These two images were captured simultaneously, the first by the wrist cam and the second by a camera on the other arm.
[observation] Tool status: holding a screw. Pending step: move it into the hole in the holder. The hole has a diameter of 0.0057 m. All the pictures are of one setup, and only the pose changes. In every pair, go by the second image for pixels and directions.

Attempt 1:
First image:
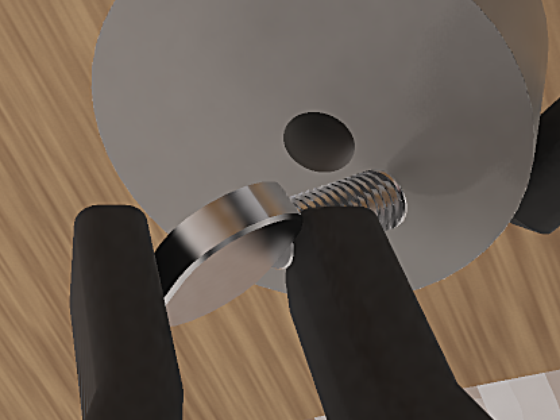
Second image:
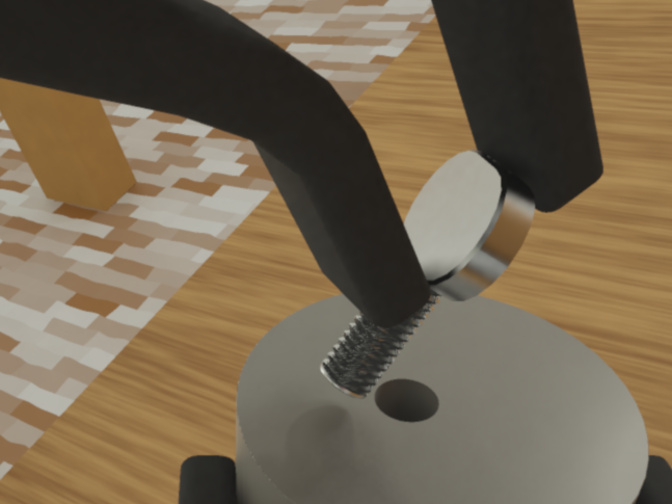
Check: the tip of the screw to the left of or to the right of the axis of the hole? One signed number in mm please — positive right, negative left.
-5.7
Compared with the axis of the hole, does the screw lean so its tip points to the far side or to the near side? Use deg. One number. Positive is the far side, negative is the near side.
-21
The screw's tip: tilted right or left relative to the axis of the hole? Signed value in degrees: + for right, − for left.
-28
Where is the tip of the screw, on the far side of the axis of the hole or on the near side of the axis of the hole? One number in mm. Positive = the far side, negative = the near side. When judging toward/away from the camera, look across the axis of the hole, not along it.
-2.2
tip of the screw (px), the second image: x=342, y=381

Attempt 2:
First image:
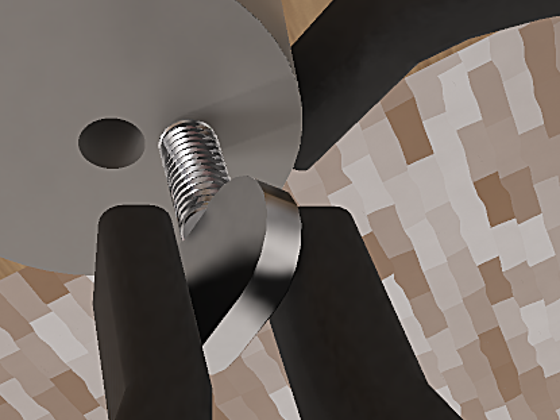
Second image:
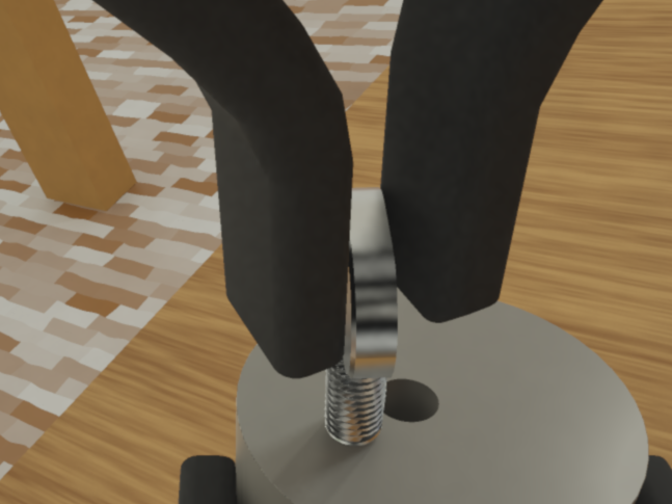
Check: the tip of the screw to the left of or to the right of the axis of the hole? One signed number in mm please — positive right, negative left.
-4.2
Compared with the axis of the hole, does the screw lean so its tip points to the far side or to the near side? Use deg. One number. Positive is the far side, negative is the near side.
8
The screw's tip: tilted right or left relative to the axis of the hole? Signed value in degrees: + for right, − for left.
2
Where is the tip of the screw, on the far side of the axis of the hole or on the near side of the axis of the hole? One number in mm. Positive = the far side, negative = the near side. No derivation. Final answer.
-4.8
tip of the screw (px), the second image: x=353, y=424

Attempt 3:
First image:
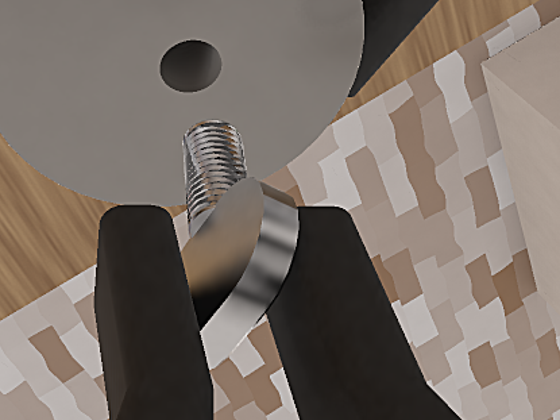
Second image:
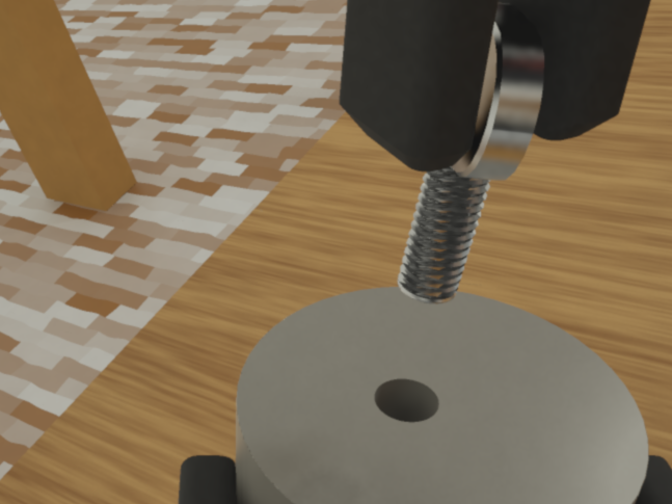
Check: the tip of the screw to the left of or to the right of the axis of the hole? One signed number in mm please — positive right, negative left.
0.1
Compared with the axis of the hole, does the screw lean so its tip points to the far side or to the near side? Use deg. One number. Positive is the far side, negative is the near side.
-5
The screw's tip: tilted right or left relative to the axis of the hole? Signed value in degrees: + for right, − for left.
-5
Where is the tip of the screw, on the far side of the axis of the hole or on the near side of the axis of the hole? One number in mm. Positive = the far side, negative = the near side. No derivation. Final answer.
0.2
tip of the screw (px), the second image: x=426, y=288

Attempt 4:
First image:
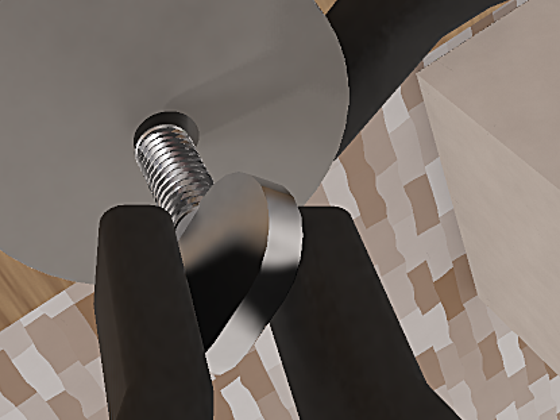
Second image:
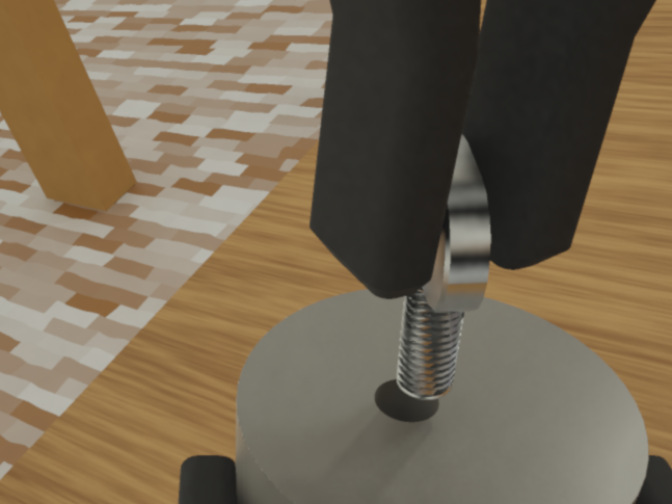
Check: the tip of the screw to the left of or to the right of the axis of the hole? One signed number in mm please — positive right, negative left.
1.2
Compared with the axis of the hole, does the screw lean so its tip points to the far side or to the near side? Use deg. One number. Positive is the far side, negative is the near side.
3
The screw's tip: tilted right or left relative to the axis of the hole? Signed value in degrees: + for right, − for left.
2
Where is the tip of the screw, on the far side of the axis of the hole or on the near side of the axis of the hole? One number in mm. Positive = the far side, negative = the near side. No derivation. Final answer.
0.0
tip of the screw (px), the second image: x=424, y=381

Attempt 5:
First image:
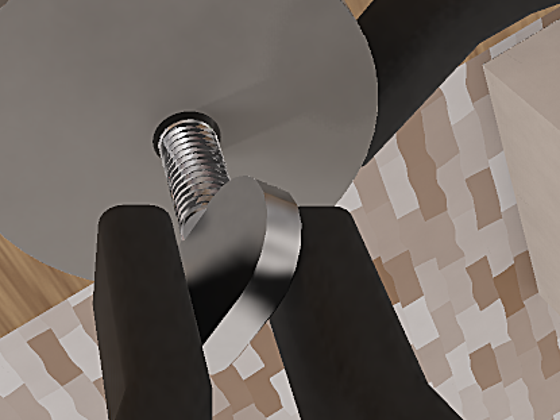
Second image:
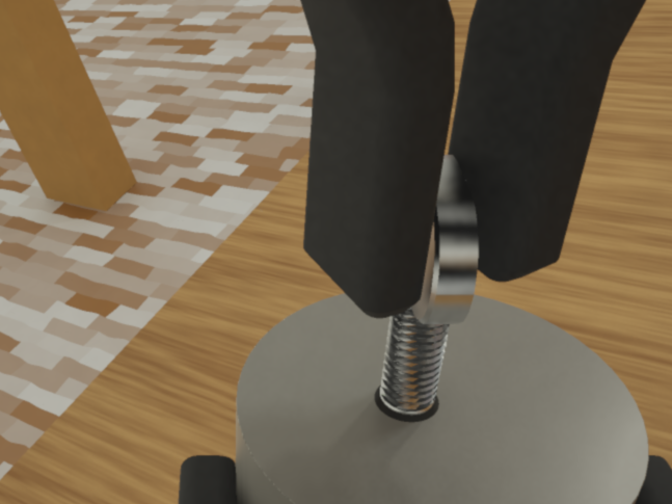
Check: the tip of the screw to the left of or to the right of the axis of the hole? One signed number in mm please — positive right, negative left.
0.0
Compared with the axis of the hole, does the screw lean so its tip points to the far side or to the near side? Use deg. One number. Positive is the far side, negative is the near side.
0
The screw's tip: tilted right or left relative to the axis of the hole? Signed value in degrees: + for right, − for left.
0
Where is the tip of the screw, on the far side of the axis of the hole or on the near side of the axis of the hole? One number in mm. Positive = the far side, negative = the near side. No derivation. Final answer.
0.0
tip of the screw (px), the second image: x=406, y=397

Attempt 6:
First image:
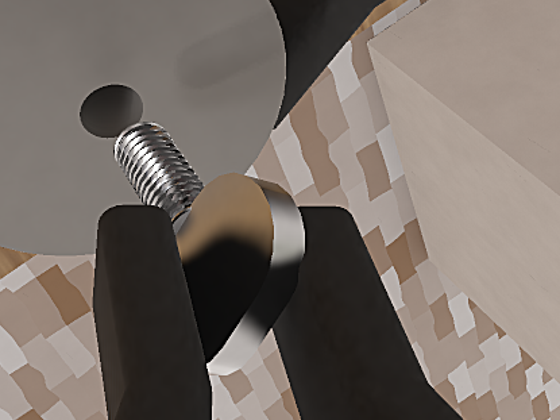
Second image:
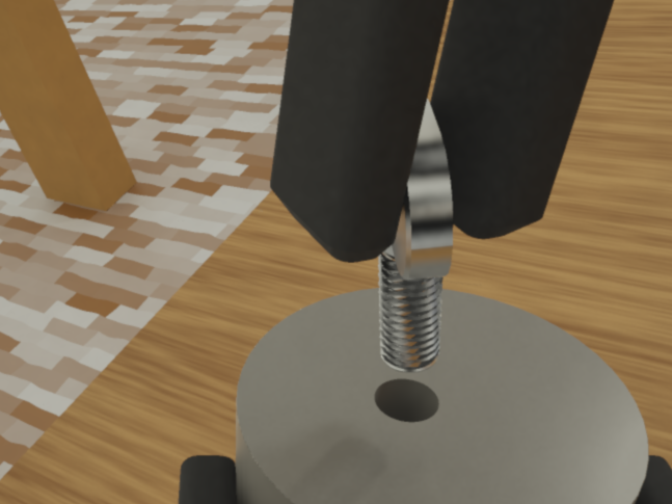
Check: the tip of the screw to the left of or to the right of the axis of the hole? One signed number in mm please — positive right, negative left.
-0.4
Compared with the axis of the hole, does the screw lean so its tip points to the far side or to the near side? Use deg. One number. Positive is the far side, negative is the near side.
5
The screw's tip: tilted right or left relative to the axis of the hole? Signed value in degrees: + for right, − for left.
6
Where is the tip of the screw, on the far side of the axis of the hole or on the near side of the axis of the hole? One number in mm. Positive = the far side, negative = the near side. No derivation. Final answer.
-1.3
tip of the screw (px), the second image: x=409, y=354
